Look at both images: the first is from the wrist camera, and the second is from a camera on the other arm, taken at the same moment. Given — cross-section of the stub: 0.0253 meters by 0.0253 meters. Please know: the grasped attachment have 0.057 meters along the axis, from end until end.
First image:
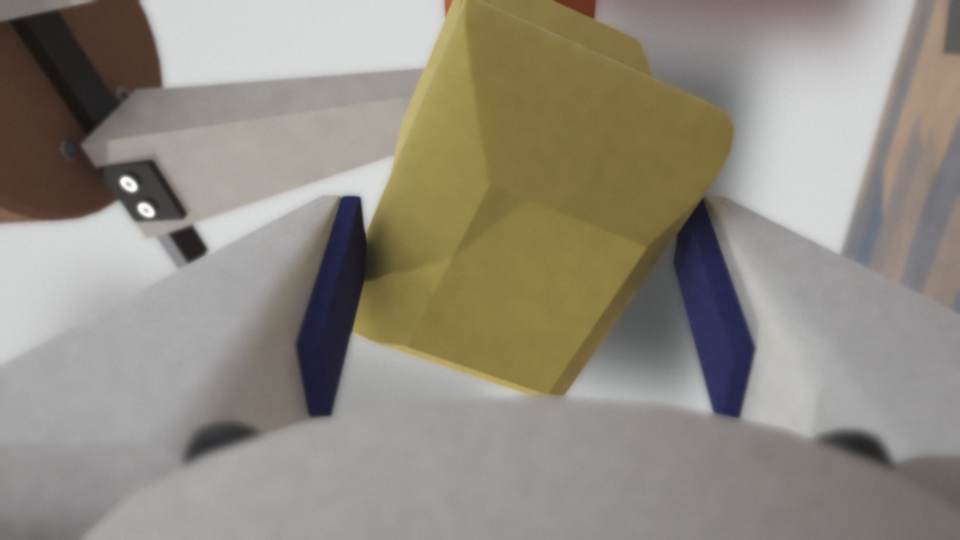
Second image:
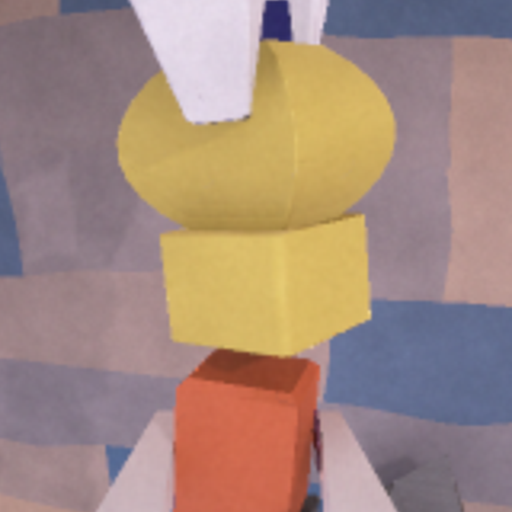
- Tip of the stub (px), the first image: (519, 39)
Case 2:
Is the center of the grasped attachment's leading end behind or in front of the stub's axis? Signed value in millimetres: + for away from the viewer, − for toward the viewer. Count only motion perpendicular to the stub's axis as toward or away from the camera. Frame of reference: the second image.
-1
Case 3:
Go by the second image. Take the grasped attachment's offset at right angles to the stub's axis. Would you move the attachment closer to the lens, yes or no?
No
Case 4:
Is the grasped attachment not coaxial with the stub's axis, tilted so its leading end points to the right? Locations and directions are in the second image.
Yes
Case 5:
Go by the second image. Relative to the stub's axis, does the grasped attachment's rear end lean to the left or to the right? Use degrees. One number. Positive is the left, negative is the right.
9
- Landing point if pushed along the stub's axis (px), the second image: (269, 370)
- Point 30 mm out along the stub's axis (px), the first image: (518, 146)
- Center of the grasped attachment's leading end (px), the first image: (518, 89)
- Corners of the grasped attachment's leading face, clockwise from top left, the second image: (167, 341), (261, 306), (374, 317), (287, 358)
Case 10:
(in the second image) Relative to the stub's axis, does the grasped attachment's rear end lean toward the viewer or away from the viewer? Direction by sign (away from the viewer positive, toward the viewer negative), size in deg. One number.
2
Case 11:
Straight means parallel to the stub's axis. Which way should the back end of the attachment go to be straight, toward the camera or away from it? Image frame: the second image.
Toward the camera, by 2°.
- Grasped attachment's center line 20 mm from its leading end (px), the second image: (264, 233)
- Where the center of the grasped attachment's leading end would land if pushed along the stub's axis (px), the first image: (518, 59)
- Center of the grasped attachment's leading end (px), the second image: (272, 329)
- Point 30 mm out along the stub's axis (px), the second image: (261, 228)
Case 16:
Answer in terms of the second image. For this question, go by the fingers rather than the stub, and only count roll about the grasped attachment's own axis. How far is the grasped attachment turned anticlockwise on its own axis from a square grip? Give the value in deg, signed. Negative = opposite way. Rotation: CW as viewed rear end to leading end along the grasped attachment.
-24
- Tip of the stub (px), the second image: (252, 368)
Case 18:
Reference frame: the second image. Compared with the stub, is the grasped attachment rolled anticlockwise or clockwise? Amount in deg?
24° clockwise
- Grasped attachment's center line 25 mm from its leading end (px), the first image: (519, 161)
